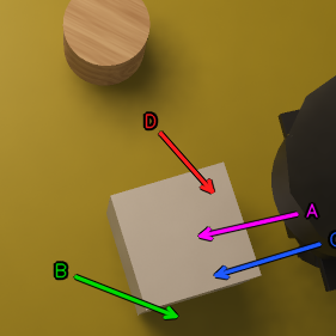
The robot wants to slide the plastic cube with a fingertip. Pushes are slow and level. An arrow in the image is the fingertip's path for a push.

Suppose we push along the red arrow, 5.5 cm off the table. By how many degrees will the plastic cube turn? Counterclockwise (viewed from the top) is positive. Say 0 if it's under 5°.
-25
